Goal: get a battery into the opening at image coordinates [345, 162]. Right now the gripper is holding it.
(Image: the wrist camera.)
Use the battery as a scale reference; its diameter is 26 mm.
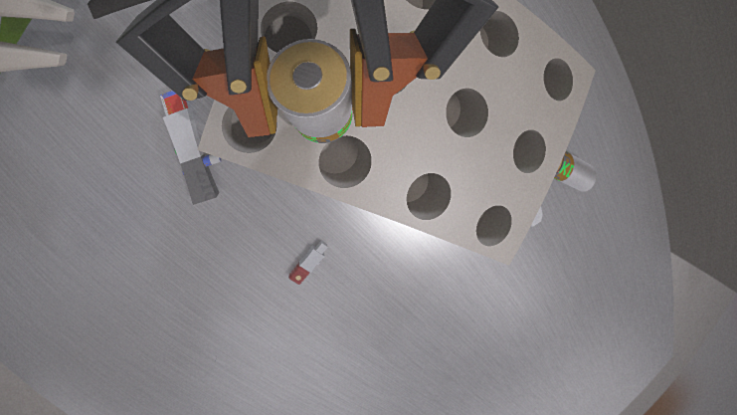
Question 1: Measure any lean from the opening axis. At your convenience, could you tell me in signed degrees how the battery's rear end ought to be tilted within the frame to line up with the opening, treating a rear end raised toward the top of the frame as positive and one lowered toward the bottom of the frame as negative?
-17.0°
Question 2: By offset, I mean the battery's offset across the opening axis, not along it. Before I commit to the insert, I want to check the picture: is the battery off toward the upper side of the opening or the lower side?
It's off toward the upper side in the picture.
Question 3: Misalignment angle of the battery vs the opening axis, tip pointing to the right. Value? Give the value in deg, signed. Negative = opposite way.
11.2
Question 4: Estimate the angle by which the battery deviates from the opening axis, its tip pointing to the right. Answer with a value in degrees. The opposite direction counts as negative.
11.2
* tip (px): [322, 114]
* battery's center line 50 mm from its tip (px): [307, 76]
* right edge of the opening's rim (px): [371, 161]
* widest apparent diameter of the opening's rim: 54 px
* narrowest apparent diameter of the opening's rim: 51 px
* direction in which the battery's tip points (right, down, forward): [0.07, -0.06, 1.00]
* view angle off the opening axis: 14.9°
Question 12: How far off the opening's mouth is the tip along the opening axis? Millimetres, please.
Hard to tell when looking along the axis: roughly 0 to 19 mm. A look from the side would help.
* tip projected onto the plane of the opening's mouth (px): [319, 112]
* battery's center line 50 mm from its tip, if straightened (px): [341, 123]
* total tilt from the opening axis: 20.5°
